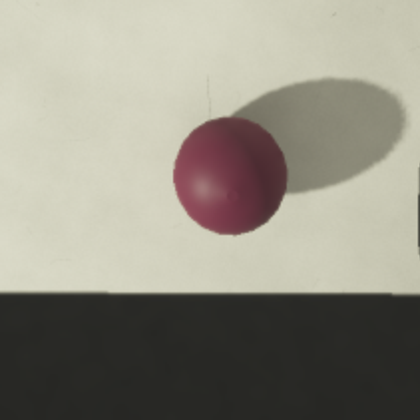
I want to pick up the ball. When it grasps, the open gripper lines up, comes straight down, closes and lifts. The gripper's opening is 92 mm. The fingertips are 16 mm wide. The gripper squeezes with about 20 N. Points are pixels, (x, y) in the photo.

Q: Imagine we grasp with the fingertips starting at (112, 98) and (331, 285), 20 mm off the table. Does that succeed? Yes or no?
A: Yes
